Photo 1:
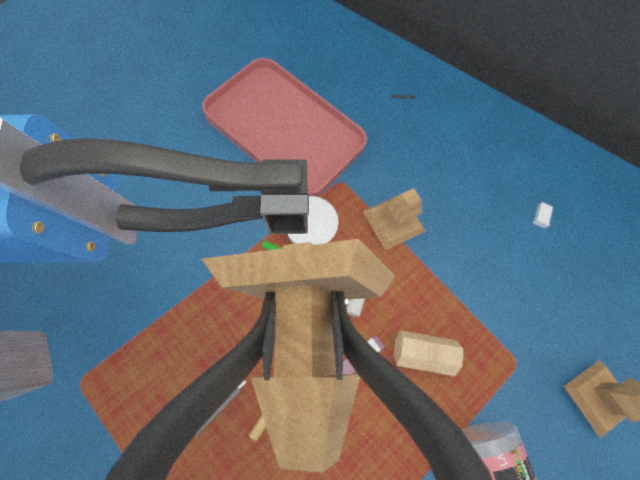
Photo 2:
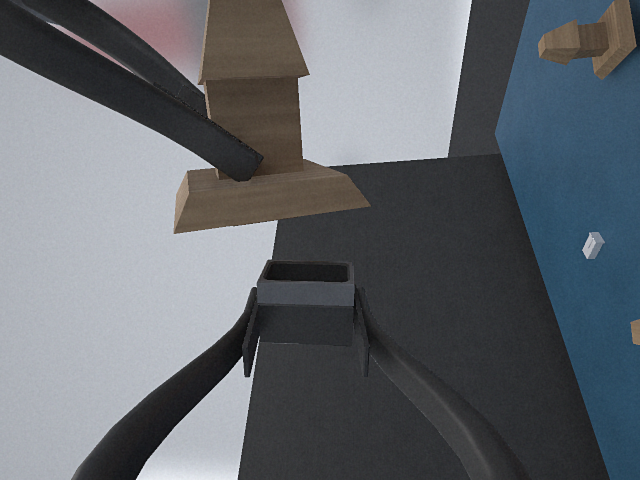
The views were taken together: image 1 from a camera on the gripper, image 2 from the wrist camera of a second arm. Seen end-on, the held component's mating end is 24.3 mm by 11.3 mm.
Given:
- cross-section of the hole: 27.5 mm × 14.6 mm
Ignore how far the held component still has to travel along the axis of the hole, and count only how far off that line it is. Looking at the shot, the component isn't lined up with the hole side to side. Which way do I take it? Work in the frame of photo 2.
Right

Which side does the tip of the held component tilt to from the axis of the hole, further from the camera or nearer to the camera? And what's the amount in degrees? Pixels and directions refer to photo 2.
1 degree nearer

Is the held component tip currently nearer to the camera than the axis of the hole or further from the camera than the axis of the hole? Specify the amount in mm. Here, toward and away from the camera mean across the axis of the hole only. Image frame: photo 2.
12.1 mm further

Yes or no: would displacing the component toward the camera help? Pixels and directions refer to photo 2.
Yes

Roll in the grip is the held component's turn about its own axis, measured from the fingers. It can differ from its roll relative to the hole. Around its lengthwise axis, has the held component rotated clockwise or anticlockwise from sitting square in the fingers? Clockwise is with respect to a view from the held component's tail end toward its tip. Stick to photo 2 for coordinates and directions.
anticlockwise

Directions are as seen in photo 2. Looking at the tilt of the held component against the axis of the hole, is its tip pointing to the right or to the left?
right

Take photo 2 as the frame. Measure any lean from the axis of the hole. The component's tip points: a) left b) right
b

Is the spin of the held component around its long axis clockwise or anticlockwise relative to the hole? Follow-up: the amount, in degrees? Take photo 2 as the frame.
22 degrees anticlockwise

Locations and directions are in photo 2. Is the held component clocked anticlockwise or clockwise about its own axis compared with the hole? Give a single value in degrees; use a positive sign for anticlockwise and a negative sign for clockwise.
22
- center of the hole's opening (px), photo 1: [286, 224]
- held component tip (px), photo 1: [308, 251]
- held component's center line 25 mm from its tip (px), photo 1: [308, 316]
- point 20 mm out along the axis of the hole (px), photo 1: [285, 269]
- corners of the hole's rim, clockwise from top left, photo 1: [266, 215], [302, 214], [303, 232], [272, 232]
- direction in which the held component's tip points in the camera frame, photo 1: [-0.01, -0.95, 0.30]
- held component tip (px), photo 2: [263, 217]
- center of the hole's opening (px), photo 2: [307, 270]
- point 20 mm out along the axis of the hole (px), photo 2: [307, 215]
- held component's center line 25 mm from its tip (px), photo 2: [256, 146]
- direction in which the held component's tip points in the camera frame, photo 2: [0.05, 0.94, 0.33]
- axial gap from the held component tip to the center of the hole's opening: 15.8 mm
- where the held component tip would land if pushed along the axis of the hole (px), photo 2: [265, 258]
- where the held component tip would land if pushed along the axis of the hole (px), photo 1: [308, 212]
